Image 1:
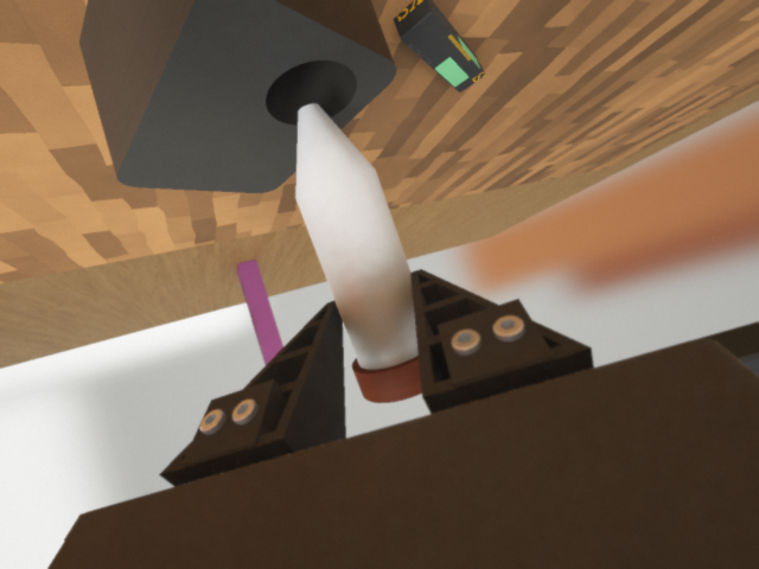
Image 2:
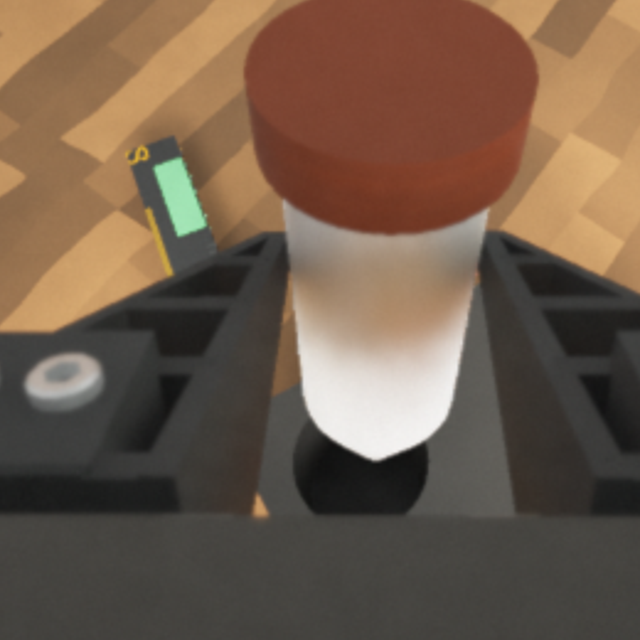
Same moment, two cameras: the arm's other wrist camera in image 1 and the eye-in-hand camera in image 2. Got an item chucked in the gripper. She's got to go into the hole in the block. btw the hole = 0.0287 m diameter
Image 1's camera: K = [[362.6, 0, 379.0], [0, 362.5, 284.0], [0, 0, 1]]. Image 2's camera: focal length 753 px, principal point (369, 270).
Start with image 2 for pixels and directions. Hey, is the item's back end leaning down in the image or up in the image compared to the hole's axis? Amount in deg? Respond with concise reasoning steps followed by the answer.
Leading end at (375, 443)
50 mm back along its center line: (381, 302)
If it were straight, that would be at (371, 370)
The difference has a component of 71.5 px up in the image
At about 6.06 px/mm, that's 71.5 / 6.06 = 11.8 mm
Its back end leans asin(11.8 / 50) = 14° that way, so its leading end points down in the image
=> Up, 14 degrees
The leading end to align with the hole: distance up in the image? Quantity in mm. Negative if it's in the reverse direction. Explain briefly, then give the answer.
Leading end at (375, 443), hole at (360, 460)
Gap along the axis ≈ 1.0 mm
Pushed straight in, it lands at (375, 444)
Its miss has a component of 15.6 px up in the image
Scale that way ≈ 4.77 px/mm
Offset = 15.6 / 4.77 = 3.3 mm
=> -3.3
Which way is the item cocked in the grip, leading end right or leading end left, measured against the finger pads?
Left
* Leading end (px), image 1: (308, 109)
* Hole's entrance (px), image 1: (312, 96)
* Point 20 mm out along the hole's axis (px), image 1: (332, 155)
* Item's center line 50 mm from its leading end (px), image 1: (362, 257)
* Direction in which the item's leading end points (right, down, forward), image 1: [-0.33, -0.93, -0.15]
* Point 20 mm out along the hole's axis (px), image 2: (357, 438)
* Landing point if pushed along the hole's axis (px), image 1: (307, 106)
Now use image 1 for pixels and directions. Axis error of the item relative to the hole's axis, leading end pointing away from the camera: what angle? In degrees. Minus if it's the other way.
-14
